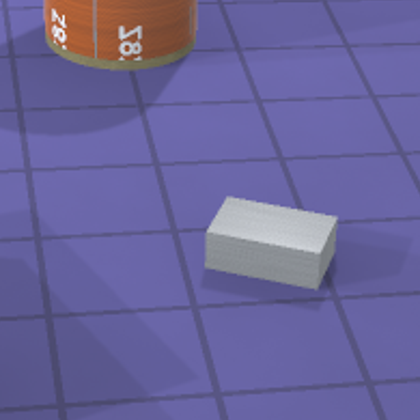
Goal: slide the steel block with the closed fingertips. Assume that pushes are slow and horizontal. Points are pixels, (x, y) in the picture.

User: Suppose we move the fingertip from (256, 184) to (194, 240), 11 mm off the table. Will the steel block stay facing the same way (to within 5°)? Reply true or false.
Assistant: false
